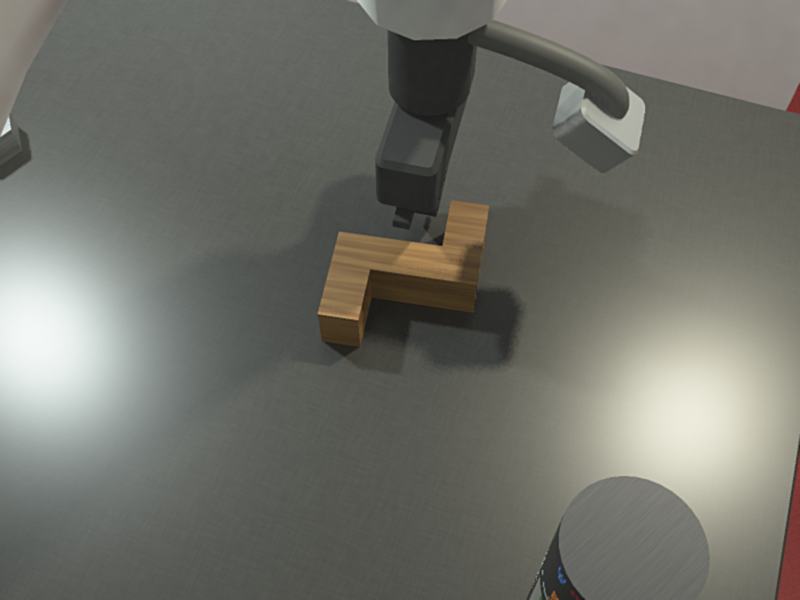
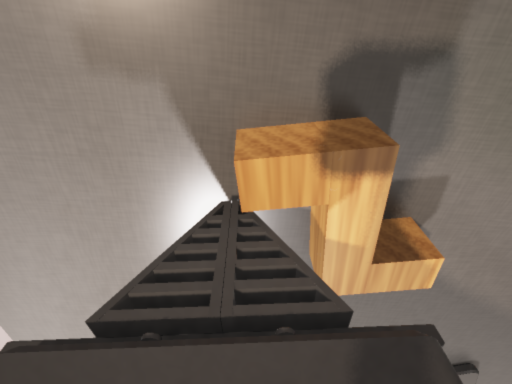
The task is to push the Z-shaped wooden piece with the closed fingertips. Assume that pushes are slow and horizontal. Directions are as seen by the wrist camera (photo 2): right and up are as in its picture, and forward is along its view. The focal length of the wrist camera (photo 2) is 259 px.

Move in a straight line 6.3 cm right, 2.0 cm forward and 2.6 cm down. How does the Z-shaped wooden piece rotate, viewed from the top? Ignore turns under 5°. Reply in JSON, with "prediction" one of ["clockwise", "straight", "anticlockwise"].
{"prediction": "anticlockwise"}
